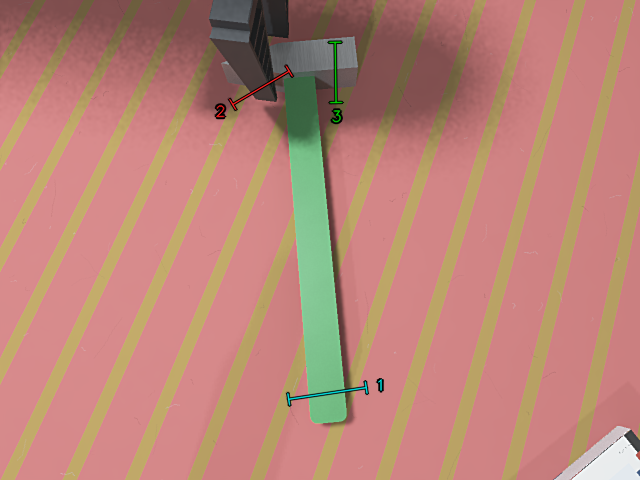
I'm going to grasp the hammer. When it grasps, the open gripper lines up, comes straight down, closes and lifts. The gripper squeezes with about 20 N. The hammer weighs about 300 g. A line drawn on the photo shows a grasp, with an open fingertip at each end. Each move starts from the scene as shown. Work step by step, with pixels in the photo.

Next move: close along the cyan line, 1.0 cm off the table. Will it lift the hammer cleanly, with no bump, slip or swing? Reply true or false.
Open fingertips: (288, 399) and (366, 387)
Way in: clear.
The fingers overlap it by 0.7 cm from their tips.
Width at the pads: 2.0 cm
Once gripped, the pads press on it head-on.
Weight: about 300 g
Center of mass: (304, 88), 19.0 cm horizontally from the middle of where it's gripped
That's more twist than the pads can resist.
Answer: false

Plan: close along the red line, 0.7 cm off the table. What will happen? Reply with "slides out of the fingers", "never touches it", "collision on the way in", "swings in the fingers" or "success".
Open fingertips: (232, 104) and (289, 71)
Way in: a finger hits the hammer at (297, 63).
Answer: collision on the way in
